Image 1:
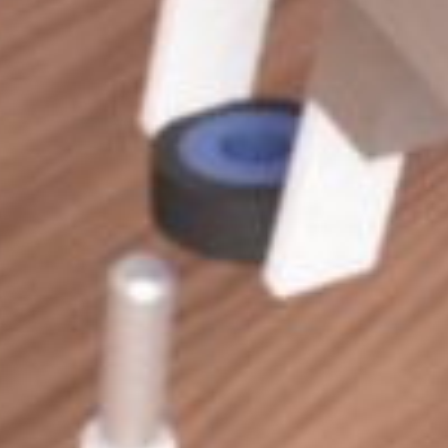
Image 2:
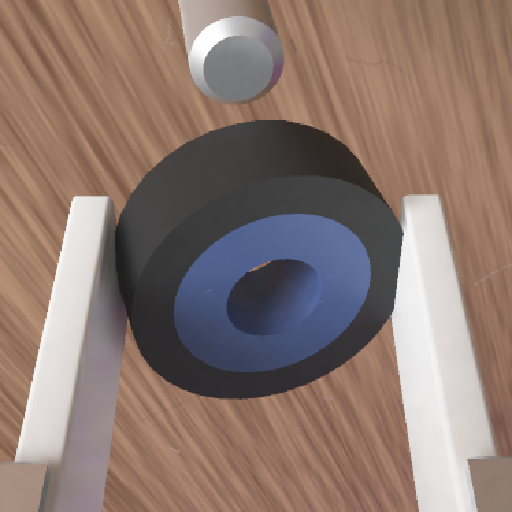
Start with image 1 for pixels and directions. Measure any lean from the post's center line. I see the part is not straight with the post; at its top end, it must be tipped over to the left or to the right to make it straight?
It must be tipped to the right.

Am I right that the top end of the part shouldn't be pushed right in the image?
No

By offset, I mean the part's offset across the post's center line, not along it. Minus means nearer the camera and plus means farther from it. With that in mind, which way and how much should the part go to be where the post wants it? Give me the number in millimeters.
-10.0 mm

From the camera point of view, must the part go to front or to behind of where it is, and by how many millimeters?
To front, 10.0 mm

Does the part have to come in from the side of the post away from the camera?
Yes

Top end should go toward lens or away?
toward

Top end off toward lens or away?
away

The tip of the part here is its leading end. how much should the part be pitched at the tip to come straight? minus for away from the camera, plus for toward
-7°

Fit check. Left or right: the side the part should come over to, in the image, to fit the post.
Left
